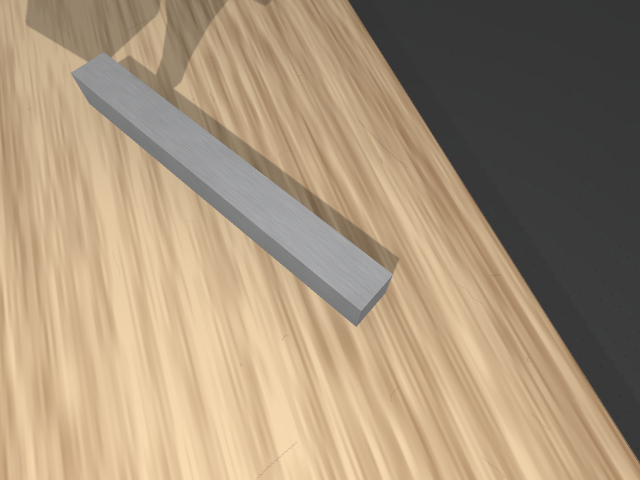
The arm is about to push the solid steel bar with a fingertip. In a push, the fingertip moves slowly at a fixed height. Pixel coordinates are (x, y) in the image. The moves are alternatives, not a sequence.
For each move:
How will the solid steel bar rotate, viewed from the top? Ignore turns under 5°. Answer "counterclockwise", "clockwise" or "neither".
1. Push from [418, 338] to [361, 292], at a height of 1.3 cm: neither
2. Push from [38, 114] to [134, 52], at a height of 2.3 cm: clockwise
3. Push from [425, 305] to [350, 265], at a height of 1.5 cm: neither
